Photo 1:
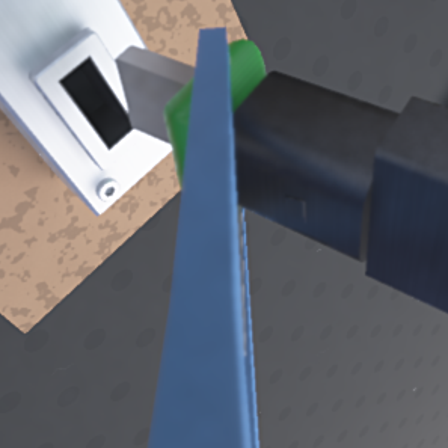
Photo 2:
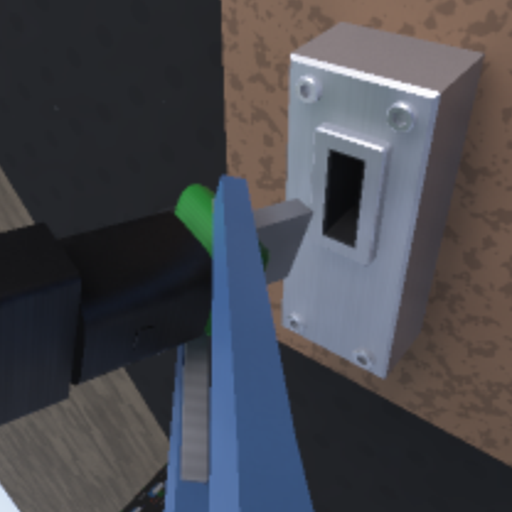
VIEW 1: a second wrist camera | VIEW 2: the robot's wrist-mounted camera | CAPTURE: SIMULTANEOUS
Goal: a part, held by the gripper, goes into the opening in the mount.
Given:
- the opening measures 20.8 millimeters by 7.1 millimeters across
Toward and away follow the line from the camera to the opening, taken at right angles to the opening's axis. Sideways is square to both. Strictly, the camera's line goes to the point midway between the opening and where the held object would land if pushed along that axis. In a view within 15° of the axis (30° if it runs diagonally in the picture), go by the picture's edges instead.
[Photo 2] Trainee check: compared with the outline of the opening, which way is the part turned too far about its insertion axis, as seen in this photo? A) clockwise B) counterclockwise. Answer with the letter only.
A

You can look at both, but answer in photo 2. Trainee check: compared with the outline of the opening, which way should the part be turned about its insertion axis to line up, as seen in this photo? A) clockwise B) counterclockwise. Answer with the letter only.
B

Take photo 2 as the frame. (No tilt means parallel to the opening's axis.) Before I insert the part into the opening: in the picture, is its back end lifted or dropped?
Lifted

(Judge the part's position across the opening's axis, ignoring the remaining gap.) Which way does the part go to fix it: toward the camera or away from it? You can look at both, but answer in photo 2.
Toward the camera, 7.7 mm.

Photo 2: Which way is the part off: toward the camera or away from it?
Away from the camera, 7.7 mm.

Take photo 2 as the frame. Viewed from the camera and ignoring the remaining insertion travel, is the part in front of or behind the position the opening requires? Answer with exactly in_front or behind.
behind
